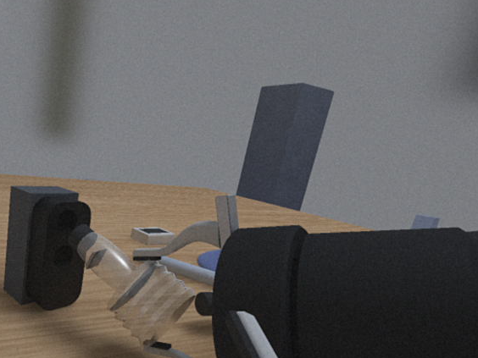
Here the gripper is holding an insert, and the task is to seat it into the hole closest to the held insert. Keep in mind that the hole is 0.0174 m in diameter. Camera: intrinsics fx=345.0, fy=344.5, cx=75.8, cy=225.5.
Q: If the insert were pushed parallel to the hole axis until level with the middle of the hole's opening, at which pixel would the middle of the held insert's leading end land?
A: x=66, y=228

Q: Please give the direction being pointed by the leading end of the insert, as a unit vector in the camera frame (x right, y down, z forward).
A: [-0.65, -0.60, 0.47]

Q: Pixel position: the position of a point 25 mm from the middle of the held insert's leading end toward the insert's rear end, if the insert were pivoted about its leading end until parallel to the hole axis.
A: x=102, y=245

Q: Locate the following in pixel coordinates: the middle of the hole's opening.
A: x=67, y=221

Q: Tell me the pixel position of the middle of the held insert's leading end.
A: x=77, y=233

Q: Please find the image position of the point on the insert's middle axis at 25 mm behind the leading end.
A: x=103, y=257

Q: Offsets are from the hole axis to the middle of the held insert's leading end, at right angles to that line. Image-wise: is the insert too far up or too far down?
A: Too far down

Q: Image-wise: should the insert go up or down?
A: Up

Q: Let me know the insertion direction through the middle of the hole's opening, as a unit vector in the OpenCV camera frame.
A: [-0.61, -0.27, 0.74]

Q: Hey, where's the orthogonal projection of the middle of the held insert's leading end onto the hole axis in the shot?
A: x=79, y=226

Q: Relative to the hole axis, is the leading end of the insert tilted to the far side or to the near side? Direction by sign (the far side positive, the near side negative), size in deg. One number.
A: -19

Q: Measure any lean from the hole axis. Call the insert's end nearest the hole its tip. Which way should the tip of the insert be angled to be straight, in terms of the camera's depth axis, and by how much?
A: Away from the camera, 19°

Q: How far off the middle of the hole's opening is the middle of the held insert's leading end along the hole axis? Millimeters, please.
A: 12.9 mm
